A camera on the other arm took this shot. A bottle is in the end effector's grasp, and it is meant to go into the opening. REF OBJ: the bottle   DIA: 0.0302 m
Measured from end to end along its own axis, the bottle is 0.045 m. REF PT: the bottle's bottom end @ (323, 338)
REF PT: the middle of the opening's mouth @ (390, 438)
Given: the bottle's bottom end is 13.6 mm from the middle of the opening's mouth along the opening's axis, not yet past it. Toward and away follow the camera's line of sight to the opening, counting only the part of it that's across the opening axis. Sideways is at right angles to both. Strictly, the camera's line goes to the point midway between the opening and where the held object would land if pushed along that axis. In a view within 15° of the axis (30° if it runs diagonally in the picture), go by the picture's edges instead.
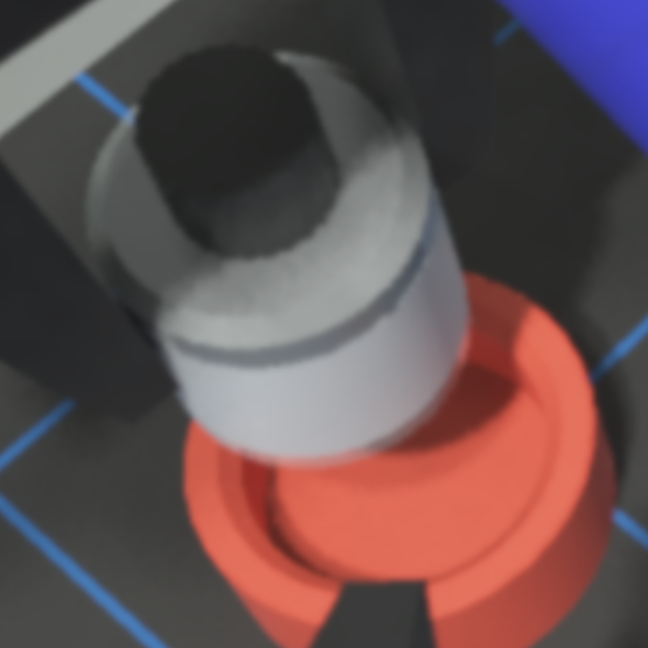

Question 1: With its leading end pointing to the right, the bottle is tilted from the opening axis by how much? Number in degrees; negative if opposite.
-1
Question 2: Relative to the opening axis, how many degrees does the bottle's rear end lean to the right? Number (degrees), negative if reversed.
1
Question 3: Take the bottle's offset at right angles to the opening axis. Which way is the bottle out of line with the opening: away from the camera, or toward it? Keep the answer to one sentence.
It is out of line away from the camera.
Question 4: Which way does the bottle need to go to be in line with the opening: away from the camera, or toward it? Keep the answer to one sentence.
It needs to go toward the camera.
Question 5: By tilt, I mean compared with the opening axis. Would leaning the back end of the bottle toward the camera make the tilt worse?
Yes
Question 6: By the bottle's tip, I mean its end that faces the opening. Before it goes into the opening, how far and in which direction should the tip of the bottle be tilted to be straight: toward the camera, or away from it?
6° toward the camera
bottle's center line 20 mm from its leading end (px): (284, 251)
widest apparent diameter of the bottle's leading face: 263 px
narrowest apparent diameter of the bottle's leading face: 227 px
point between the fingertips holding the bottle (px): (282, 252)
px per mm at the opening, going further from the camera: 8.1
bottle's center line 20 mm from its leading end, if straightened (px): (271, 235)
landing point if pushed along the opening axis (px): (354, 399)
